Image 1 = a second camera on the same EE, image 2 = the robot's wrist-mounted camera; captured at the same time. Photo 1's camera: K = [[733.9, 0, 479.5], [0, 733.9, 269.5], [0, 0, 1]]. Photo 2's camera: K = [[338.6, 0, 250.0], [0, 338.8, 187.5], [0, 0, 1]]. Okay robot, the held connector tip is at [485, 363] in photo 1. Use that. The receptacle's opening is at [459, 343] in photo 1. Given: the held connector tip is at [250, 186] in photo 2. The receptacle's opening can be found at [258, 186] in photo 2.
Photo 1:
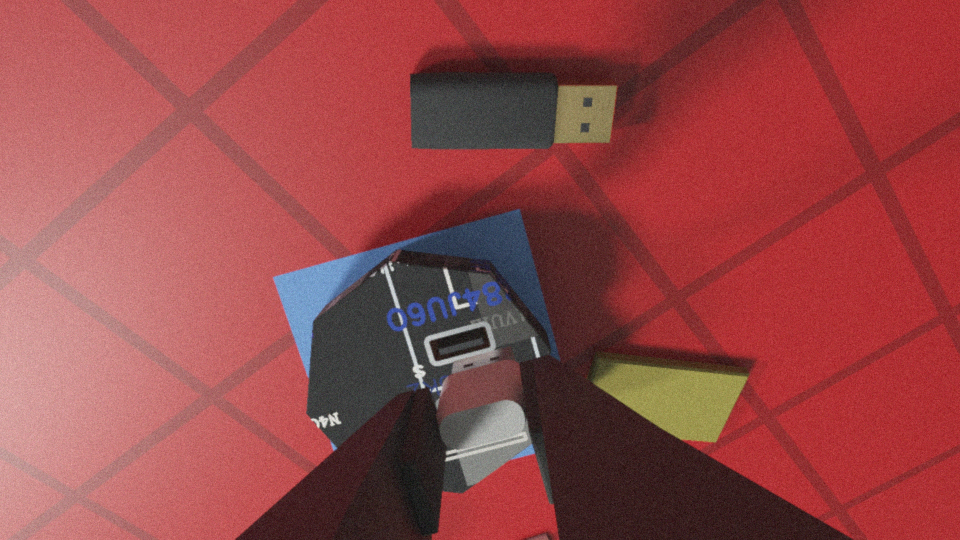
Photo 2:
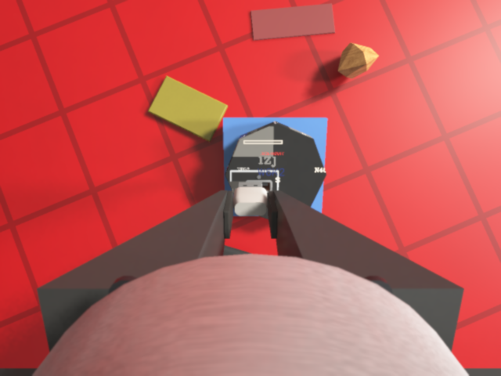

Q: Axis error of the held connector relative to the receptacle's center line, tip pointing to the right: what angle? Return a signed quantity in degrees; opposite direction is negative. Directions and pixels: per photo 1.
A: 1
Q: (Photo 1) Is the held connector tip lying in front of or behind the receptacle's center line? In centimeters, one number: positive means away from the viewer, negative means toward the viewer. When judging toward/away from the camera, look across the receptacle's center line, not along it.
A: 0.1
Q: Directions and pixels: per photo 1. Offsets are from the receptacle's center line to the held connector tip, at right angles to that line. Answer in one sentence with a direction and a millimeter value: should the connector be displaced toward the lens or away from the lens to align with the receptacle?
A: It should be displaced 1 mm toward the lens.
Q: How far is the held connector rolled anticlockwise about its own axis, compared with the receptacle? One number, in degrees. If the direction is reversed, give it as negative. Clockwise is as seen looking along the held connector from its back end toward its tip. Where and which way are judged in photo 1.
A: 0
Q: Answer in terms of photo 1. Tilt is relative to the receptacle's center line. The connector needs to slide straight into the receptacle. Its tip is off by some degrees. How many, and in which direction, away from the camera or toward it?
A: 2 degrees, away from the camera.
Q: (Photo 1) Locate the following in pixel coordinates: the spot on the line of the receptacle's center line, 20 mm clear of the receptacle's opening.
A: [456, 378]
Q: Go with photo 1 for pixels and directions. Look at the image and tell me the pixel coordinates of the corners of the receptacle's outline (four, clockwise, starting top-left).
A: [428, 340], [485, 325], [491, 347], [435, 362]
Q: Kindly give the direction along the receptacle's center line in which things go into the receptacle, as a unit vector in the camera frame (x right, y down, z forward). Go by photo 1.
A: [0.00, -0.22, 0.98]
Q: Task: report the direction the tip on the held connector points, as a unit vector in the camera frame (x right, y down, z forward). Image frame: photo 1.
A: [0.02, -0.18, 0.98]
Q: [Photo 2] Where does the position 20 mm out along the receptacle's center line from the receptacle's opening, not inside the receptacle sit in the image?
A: [259, 197]
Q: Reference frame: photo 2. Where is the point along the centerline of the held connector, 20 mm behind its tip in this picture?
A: [250, 199]
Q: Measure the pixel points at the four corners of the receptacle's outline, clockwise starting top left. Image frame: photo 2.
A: [247, 181], [270, 181], [270, 190], [247, 190]
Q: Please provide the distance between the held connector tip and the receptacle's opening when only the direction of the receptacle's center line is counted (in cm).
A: 0.9
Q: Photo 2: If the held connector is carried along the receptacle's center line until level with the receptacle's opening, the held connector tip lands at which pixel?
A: [250, 181]
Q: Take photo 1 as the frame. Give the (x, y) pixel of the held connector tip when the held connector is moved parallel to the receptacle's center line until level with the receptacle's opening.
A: [484, 349]
